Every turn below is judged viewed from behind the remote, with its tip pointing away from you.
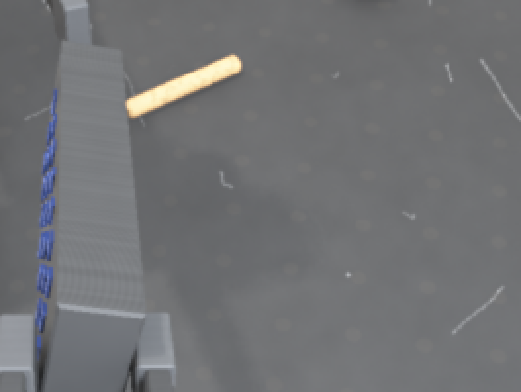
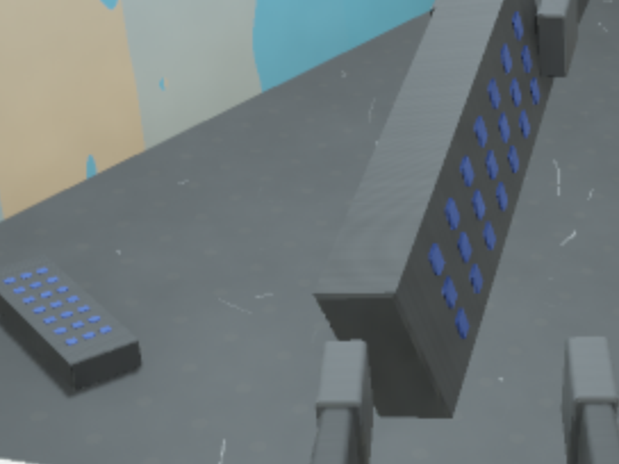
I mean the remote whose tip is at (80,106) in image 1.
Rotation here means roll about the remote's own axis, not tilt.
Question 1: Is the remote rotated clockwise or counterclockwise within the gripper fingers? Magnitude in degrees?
10.0 degrees clockwise

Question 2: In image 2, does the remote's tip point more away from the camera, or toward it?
Toward
